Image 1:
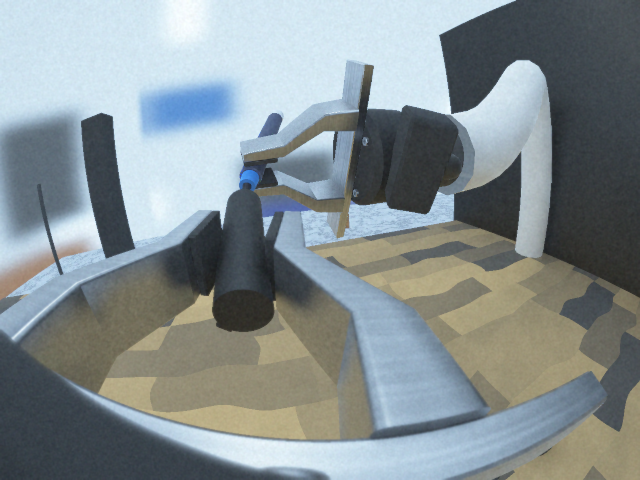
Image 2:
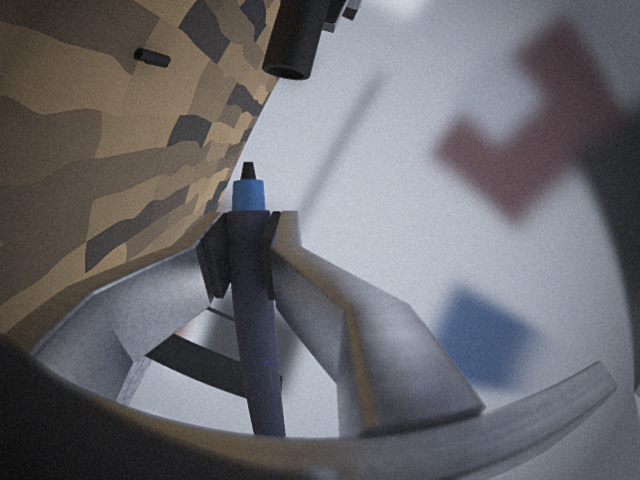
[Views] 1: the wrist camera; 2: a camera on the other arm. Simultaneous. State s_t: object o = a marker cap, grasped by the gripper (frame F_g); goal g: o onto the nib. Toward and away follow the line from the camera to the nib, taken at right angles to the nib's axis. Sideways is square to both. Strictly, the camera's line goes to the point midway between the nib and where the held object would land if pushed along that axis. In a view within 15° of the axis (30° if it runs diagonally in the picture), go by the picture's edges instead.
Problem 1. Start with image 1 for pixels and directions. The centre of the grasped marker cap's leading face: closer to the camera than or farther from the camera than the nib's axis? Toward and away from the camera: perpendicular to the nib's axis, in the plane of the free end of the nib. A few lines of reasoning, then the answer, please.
Image 1: leading end at [244, 204], nib at [244, 192]
Image 2: leading end at [285, 73], nib at [248, 162]
Let g be the gap along the axis, d the offset away from image 1's camera, and s the offset to the right in image 1
s ≈ 1.5 mm
In image 1 it looks 4.5 mm out along the axis: 0.61 g + 0.79 d - 0.01 s = 4.5
In image 2 it looks 24.4 mm out along the axis: 0.98 g - 0.12 d + 0.16 s = 24.4
Solving: g = 23.2 mm, d = -12.2 mm
Answer: closer

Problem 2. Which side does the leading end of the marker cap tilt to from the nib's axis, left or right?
left

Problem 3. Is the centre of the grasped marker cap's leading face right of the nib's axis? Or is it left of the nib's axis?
right

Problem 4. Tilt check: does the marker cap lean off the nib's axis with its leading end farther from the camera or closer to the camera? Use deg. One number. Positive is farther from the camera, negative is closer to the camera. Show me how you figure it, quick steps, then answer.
If it were straight, the marker cap would be seen about 40° from end-on
It's seen about 24° from end-on
Its rear end leans 40 - 24 = 16° closer to the camera, so its leading end points farther from the camera
Answer: 16
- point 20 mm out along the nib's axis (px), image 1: [234, 220]
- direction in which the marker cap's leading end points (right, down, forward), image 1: [-0.22, -0.53, 0.82]
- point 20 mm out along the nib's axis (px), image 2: [250, 95]
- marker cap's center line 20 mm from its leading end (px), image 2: [302, 12]
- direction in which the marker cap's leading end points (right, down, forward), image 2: [-0.21, 0.92, 0.33]
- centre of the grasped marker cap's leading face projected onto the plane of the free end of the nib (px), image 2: [284, 155]
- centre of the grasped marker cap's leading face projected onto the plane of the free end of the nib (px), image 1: [255, 173]

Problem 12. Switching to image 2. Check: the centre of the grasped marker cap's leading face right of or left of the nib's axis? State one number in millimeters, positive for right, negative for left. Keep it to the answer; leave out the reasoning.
9.4

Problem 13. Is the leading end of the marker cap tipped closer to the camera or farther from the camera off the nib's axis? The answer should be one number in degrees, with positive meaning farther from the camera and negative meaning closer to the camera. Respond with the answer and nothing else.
15

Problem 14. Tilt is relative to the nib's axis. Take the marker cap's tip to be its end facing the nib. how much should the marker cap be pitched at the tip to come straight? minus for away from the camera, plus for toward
+15°

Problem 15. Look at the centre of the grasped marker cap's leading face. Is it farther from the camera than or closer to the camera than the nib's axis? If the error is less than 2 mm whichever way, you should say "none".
closer

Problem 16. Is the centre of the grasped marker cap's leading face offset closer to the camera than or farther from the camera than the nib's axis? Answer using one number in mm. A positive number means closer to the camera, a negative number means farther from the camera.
7.9
